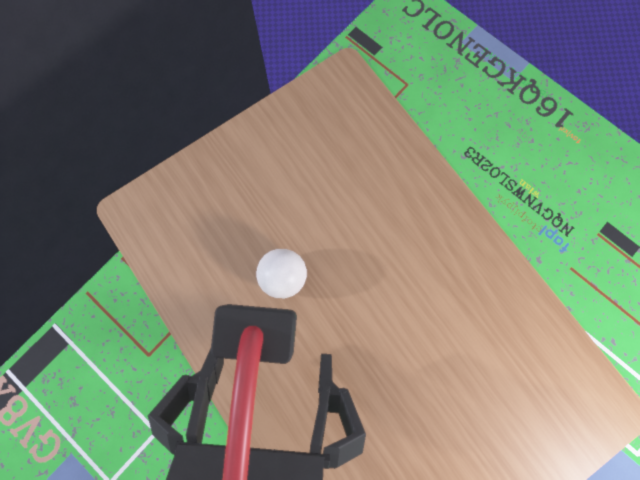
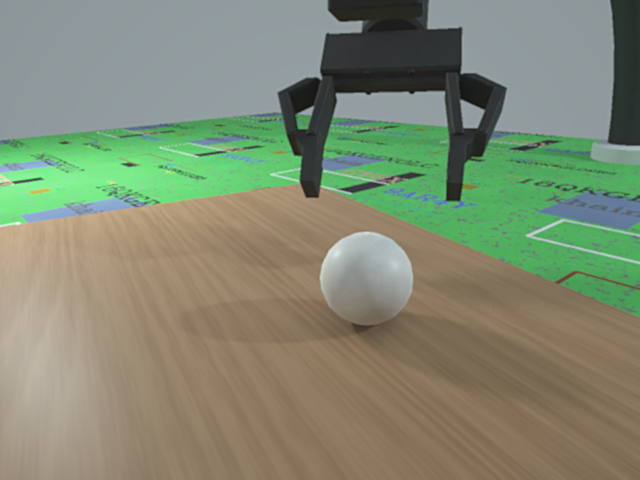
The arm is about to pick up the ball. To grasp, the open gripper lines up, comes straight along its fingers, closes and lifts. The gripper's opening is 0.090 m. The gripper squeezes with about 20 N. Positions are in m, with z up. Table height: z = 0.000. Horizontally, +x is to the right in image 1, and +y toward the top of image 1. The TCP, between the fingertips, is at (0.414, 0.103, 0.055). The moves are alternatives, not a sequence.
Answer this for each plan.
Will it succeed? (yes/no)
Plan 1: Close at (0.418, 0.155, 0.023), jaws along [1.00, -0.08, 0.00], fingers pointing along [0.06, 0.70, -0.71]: no
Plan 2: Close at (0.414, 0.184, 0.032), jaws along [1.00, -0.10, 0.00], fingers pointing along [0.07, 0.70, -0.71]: yes
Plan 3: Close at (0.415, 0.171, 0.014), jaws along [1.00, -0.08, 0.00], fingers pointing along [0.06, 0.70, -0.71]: yes
